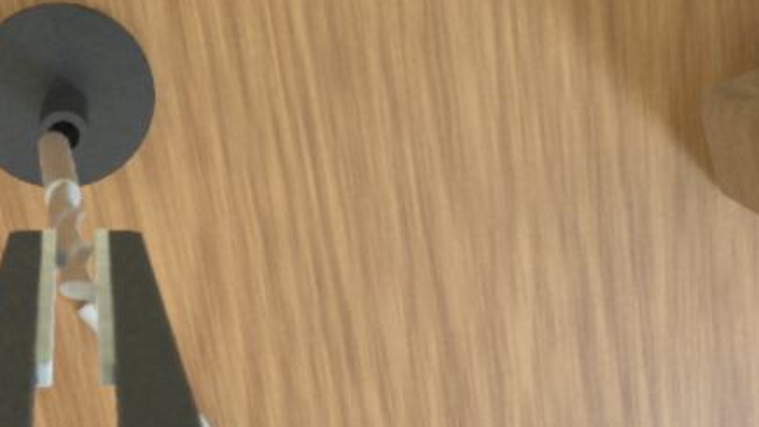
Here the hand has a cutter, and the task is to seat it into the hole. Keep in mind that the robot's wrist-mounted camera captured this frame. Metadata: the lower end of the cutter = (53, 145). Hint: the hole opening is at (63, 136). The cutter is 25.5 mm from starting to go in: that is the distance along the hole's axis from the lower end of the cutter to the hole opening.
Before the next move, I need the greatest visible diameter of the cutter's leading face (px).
25 px

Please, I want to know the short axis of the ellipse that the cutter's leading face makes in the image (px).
23 px

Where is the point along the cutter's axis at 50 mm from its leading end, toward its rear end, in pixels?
(67, 219)

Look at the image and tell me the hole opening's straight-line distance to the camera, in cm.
27.5 cm

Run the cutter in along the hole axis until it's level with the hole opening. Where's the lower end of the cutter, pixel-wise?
(55, 117)

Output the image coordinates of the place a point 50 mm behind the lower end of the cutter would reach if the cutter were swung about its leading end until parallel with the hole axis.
(46, 220)

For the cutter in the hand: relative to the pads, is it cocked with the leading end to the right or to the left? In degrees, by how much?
left, 4 degrees

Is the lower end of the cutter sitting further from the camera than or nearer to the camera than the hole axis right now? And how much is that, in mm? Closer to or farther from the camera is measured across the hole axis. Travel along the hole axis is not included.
nearer, 5.0 mm

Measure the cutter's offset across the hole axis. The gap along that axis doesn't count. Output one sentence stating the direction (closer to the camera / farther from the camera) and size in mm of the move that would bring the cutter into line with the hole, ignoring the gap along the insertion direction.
Move it 5.0 mm farther from the camera.

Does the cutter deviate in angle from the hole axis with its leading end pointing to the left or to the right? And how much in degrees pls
left, 5 degrees

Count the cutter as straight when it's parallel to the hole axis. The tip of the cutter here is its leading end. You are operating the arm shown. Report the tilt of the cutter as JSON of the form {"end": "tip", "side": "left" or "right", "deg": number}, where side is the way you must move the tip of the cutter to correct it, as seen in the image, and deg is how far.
{"end": "tip", "side": "right", "deg": 5}
